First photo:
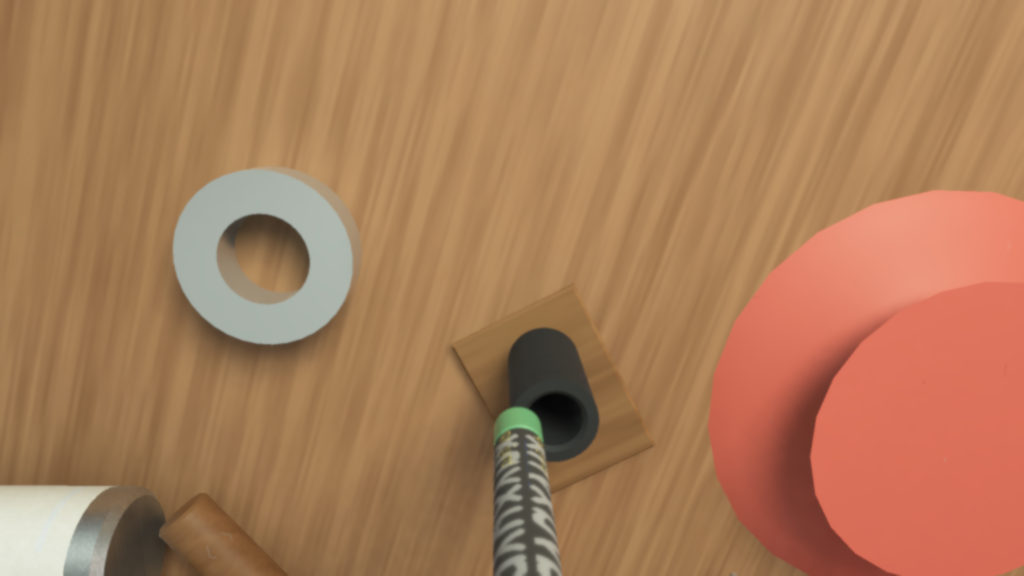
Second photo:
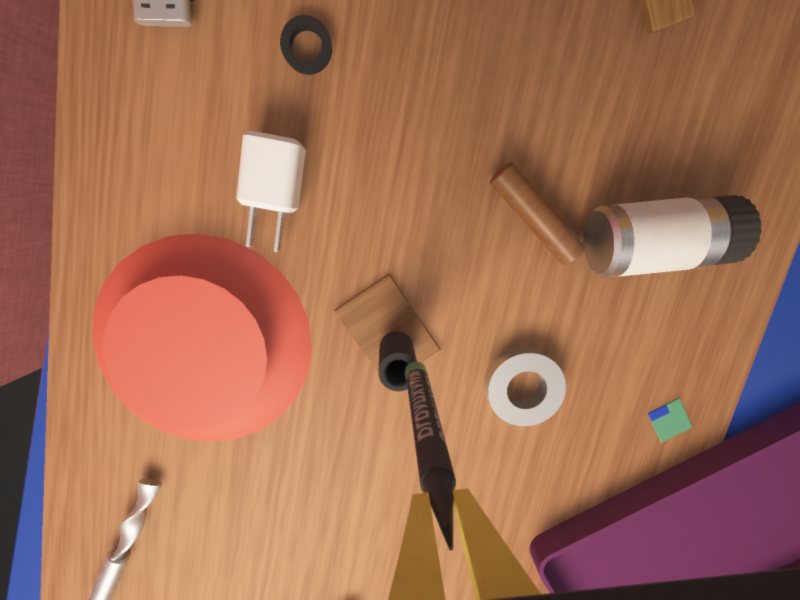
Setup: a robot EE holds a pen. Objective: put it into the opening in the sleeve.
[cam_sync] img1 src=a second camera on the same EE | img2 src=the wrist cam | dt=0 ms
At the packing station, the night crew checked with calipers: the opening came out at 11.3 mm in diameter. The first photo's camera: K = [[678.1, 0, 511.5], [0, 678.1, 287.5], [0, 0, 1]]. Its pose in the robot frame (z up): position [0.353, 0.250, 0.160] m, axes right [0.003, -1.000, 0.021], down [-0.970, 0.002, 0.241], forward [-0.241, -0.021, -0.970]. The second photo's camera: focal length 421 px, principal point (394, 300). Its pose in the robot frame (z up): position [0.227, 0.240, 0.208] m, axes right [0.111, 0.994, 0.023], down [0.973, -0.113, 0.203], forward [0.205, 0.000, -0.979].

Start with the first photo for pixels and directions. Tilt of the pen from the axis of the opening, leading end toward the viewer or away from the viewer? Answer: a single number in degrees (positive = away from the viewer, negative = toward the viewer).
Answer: 0.0
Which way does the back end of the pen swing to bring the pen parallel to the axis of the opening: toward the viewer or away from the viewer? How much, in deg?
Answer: 0.0°
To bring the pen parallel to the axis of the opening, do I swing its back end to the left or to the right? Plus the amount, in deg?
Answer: 0.0°
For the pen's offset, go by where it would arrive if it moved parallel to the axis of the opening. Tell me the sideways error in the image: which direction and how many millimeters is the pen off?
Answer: Left, 7.4 mm
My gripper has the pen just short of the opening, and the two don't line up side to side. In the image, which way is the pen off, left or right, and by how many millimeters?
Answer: Left, 7.4 mm
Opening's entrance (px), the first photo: (554, 421)
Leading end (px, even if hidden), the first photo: (517, 426)
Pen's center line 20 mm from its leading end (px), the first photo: (520, 479)
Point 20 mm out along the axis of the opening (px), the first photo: (564, 472)
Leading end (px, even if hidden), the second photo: (415, 370)
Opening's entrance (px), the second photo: (398, 372)
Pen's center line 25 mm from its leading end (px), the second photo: (420, 395)
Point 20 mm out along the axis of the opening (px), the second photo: (400, 391)
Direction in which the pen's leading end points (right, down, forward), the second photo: [-0.02, -0.20, 0.98]
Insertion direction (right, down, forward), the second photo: [-0.02, -0.20, 0.98]
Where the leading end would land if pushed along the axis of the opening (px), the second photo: (415, 369)
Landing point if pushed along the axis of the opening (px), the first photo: (517, 423)
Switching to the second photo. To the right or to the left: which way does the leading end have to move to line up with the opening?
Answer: Left
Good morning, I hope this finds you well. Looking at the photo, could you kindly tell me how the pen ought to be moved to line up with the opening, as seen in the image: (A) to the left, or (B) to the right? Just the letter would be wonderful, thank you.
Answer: A
